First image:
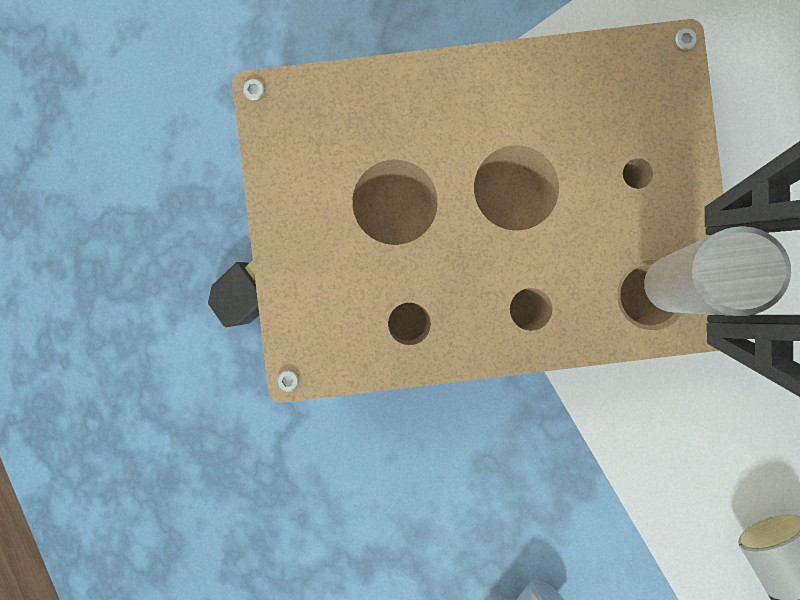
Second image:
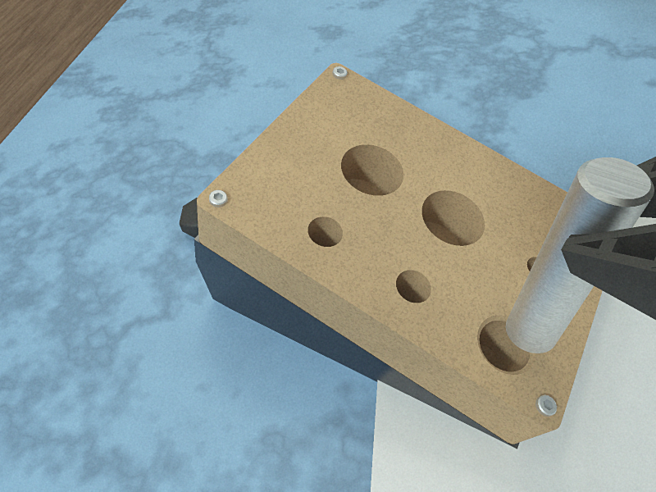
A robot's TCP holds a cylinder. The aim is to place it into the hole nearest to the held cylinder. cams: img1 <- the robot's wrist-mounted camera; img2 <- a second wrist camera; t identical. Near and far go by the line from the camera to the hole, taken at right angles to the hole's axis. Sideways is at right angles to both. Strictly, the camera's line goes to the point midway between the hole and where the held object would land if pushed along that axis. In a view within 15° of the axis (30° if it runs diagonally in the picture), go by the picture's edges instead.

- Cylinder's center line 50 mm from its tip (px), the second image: [600, 208]
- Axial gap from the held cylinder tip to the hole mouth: 7.7 mm

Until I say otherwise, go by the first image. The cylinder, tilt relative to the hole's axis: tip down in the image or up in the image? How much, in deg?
Down, 1 degree

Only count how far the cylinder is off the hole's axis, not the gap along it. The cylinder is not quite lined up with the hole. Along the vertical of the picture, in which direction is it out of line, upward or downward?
Upward

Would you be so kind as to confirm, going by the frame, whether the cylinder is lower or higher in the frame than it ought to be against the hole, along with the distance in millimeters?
Higher, 2.6 mm

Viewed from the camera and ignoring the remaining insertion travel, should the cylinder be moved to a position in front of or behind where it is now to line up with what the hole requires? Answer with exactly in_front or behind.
in_front

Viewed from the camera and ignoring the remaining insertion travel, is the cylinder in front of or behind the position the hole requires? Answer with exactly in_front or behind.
behind
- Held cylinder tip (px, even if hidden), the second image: [530, 332]
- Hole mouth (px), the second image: [506, 344]
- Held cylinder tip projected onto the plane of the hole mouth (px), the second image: [516, 342]

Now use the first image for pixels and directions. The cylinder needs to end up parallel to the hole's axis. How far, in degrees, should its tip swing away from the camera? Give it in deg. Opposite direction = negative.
-15
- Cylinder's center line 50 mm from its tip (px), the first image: [728, 273]
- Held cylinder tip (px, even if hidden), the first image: [674, 283]
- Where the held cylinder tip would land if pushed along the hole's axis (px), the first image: [660, 284]
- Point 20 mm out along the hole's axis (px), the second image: [544, 317]
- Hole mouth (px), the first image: [652, 295]

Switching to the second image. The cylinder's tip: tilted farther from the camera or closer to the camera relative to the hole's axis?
Farther

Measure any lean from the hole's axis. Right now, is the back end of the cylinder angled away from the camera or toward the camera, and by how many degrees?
Toward the camera, 5 degrees

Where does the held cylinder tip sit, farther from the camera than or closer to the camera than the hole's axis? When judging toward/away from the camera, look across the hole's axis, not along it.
Farther
